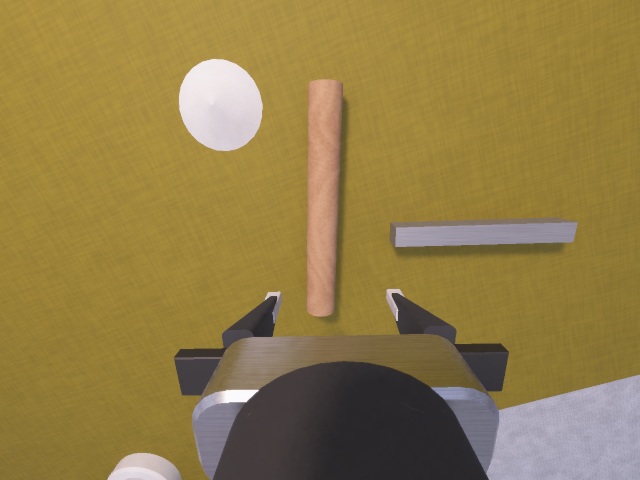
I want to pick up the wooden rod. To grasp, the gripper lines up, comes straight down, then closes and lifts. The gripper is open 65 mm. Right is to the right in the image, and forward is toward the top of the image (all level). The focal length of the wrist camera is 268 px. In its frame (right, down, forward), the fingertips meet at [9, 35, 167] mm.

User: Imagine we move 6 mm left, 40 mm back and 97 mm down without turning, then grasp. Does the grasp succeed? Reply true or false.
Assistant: true

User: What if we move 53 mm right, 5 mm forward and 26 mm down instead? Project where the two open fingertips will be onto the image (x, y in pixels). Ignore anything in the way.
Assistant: [362, 273] and [454, 271]

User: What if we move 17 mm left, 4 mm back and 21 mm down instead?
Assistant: [262, 287] and [354, 285]
